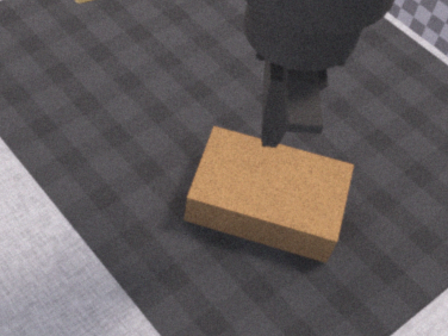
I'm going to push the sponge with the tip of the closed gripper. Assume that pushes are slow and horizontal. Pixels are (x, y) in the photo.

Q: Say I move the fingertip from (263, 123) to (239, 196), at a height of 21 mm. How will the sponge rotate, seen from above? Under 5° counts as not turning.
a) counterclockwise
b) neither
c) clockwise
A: a
